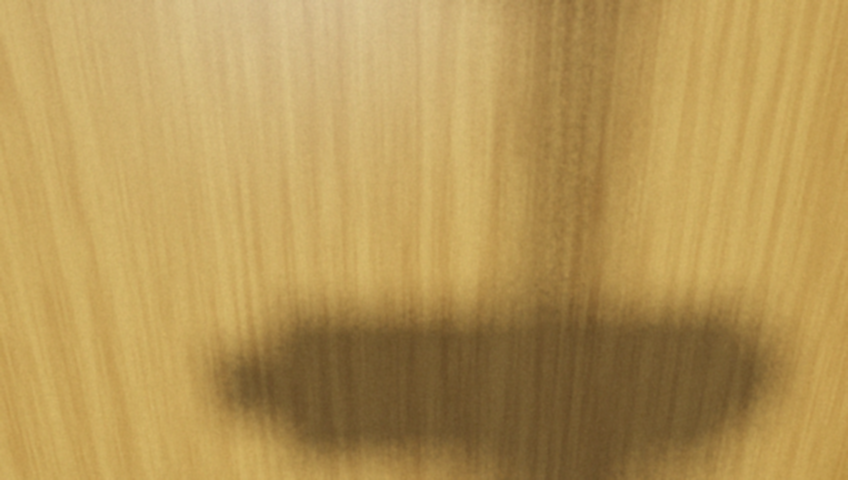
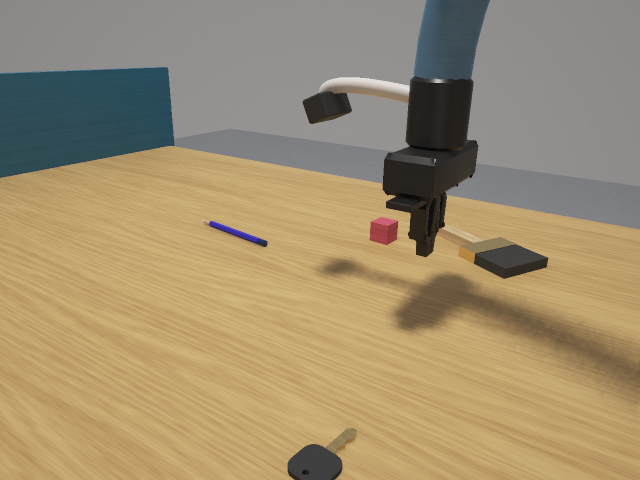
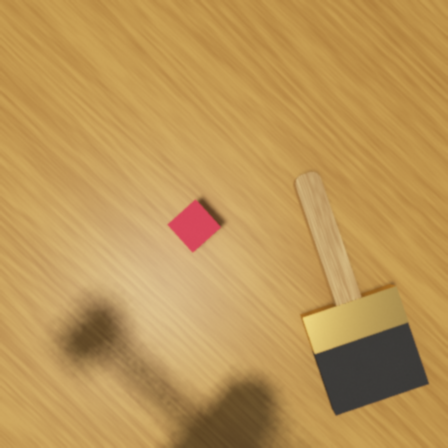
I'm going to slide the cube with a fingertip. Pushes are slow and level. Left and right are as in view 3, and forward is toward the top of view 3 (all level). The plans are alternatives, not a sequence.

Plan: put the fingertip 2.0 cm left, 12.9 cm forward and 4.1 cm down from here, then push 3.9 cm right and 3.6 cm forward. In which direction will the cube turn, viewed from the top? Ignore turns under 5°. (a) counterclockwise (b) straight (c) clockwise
a

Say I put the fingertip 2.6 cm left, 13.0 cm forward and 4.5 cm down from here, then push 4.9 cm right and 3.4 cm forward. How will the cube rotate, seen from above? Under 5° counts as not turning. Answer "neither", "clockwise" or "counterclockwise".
counterclockwise
